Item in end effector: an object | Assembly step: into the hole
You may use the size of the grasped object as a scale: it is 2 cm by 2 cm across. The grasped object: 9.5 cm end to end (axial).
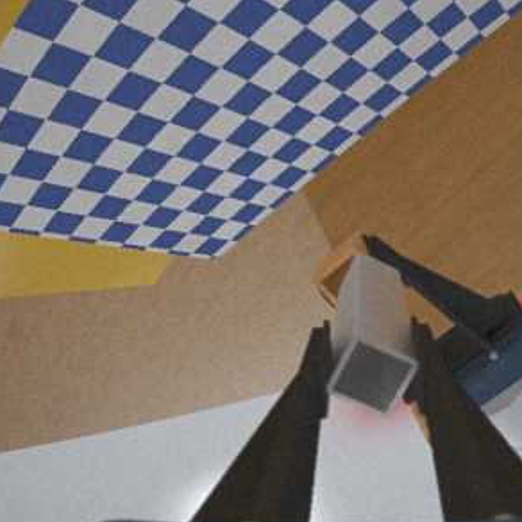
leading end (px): (368, 281)
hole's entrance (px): (351, 284)
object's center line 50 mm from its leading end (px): (370, 321)
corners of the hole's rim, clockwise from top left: (320, 281), (353, 254), (382, 287), (349, 313)
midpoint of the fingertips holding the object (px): (371, 344)
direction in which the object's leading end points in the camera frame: [0.02, -0.24, 0.97]
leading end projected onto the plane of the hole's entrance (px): (372, 264)
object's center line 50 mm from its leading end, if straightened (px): (358, 331)

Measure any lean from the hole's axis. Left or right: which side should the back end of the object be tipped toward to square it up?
Left

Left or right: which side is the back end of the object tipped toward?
Right

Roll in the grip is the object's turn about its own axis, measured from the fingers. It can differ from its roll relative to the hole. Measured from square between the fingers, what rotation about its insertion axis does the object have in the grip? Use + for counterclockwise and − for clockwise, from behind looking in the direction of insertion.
-28.3°

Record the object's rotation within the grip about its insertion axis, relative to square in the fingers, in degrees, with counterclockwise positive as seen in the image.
-28.3°

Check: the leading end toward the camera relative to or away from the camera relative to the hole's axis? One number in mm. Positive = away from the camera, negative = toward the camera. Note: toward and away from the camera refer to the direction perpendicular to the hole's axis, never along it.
-12.2

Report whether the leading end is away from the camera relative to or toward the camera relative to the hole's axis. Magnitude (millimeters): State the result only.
toward, 12.2 mm

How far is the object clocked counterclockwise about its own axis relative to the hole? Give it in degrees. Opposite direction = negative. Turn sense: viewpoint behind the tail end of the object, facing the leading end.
+22.2

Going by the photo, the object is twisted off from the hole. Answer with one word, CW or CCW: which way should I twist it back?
CW

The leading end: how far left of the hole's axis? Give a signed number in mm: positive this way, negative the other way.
-7.3

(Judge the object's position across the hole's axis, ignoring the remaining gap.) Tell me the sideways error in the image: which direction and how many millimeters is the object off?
Right, 7.3 mm

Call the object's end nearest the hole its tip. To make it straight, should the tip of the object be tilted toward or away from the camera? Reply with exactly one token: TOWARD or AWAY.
TOWARD
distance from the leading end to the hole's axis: 14.2 mm
